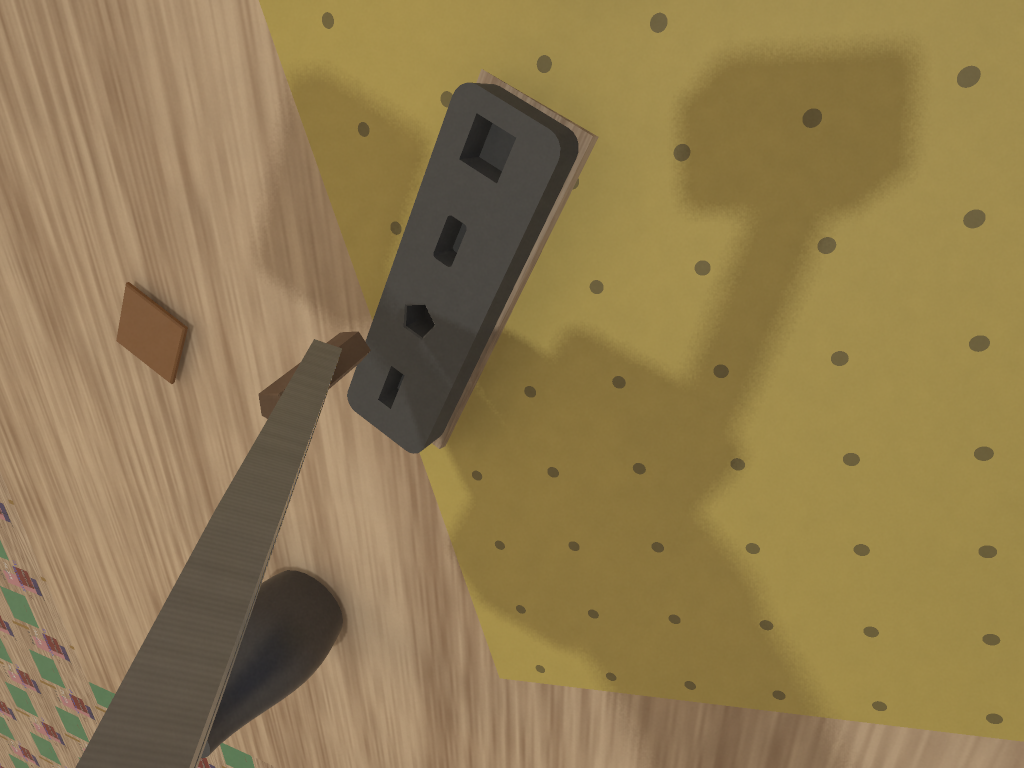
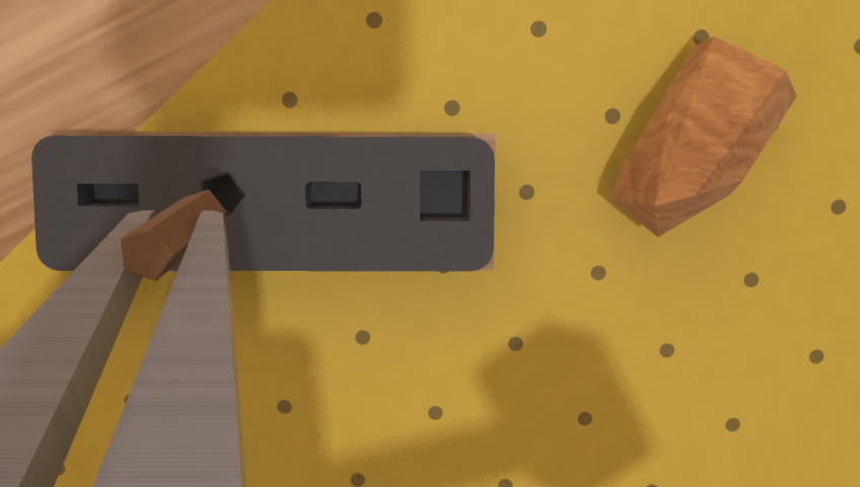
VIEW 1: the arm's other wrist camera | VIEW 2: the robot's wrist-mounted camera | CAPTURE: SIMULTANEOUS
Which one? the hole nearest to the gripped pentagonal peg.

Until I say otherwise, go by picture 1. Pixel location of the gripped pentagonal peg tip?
(354, 345)

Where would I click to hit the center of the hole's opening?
(418, 320)

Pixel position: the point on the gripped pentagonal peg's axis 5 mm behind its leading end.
(343, 354)

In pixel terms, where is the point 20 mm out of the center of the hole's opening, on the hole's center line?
(373, 341)

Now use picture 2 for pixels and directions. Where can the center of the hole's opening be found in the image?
(221, 195)

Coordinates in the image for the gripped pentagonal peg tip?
(203, 211)

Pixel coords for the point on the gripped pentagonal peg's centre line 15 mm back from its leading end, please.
(177, 230)

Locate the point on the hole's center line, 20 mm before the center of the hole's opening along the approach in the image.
(197, 200)

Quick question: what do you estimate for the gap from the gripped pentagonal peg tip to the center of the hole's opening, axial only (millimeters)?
30.6 mm

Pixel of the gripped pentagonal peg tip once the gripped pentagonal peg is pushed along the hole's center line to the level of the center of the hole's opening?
(238, 201)

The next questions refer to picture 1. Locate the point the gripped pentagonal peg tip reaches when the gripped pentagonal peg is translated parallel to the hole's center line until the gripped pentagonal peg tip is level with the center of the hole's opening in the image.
(426, 312)

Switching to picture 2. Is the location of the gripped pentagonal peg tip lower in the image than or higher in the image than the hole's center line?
lower

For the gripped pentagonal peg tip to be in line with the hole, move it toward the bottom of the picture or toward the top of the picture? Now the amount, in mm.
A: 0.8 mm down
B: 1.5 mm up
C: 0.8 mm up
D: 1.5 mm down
B

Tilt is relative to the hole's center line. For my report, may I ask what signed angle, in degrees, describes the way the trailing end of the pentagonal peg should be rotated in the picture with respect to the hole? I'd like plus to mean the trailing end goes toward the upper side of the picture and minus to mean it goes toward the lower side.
+9°

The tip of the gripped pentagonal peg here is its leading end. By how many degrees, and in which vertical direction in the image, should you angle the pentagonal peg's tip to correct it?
9° down

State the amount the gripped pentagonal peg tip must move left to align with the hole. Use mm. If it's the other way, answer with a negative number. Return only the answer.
3.9

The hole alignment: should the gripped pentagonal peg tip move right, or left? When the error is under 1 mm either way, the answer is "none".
left

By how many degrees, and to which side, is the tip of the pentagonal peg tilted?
3° to the right
